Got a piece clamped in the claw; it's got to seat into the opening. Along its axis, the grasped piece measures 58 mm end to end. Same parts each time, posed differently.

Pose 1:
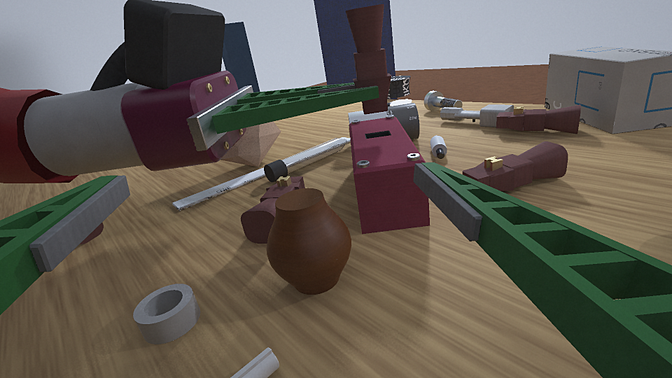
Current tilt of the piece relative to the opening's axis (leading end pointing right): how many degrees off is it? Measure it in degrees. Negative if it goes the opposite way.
0
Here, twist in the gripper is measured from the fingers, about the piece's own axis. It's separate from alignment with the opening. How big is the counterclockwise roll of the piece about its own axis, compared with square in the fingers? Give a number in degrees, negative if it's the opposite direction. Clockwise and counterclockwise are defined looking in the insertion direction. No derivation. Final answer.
0
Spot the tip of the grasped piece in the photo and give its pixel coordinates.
(375, 111)

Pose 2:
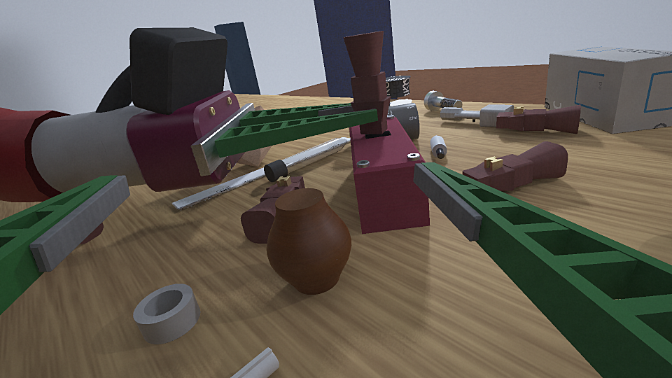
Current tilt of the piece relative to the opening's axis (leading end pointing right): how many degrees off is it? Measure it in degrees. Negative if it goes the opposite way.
0
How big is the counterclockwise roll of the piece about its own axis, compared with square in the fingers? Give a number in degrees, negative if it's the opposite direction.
-26
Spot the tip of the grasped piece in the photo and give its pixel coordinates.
(374, 131)

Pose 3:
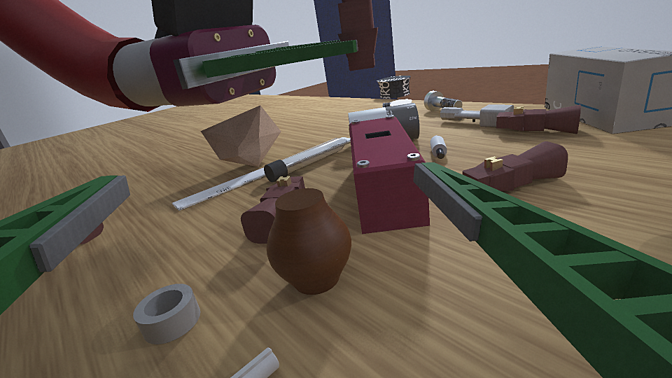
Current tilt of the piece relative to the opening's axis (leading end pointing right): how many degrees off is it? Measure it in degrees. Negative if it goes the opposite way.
0
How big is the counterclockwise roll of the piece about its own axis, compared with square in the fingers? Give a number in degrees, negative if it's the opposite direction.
19
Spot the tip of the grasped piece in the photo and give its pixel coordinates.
(362, 68)

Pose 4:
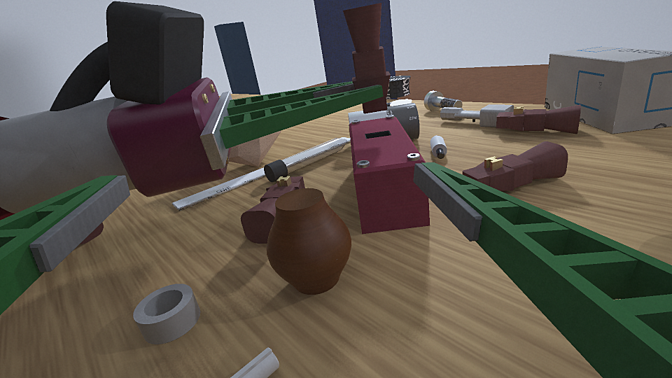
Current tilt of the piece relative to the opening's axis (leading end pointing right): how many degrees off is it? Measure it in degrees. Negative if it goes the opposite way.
1
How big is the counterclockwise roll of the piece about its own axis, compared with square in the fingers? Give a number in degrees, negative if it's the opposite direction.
-15
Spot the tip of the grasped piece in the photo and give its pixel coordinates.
(375, 109)

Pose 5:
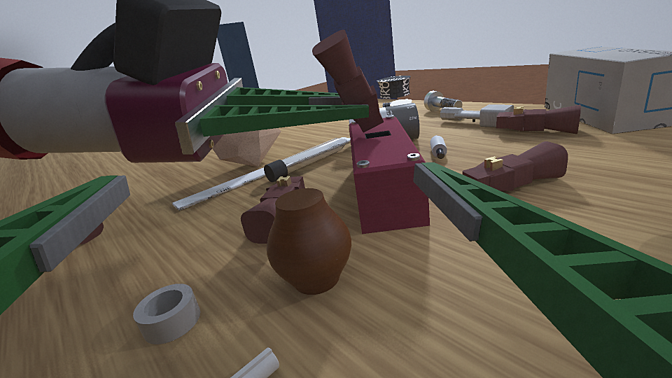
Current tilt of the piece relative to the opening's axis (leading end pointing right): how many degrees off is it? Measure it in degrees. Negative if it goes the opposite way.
19
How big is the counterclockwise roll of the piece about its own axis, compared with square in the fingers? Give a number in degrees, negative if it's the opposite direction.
-1
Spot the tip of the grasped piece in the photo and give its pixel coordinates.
(372, 124)

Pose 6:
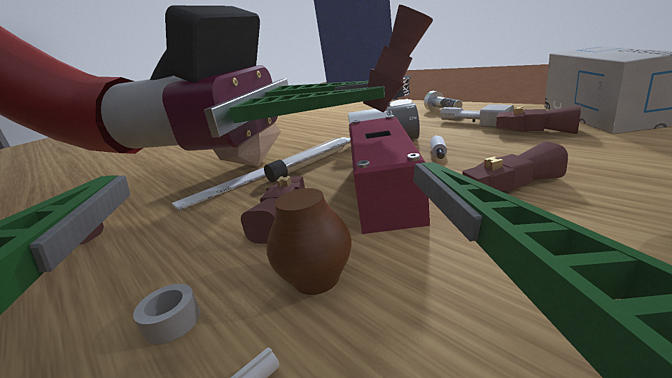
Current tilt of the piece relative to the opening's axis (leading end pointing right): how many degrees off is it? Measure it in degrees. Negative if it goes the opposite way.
-31
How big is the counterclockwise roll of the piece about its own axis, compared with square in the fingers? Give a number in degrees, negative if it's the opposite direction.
-2
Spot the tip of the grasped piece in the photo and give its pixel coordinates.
(374, 107)

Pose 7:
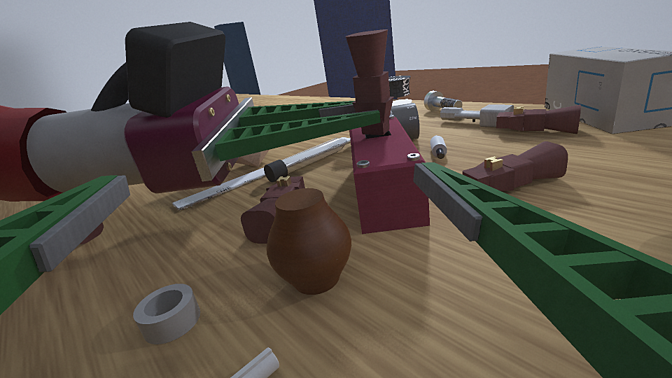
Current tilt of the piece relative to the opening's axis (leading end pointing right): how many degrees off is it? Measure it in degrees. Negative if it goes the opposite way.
-1
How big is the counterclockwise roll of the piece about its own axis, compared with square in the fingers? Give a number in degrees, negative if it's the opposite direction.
-29
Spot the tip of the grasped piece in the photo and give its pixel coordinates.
(375, 131)
